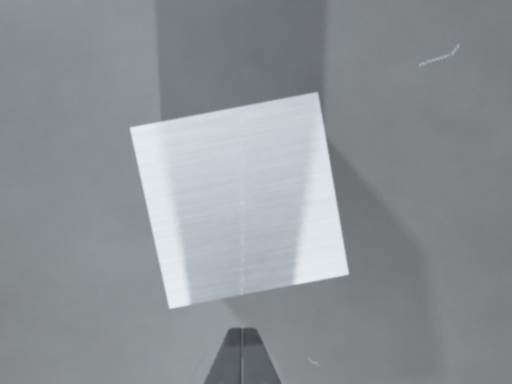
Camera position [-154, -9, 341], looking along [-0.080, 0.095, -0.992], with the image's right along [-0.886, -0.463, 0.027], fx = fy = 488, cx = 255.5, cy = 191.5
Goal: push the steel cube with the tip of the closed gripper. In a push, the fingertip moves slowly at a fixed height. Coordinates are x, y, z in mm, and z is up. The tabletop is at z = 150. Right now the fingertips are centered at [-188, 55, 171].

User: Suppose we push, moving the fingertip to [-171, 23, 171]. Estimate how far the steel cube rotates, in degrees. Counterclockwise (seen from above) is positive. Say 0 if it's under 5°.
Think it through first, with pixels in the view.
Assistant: The push goes from [242, 332] to [242, 236].
In the view, it goes mostly up.
The center of mass is at [242, 191].
The push's line passes through the center of mass.
Pushing up, through the center of mass, slides it with almost no turn.
Answer: 0
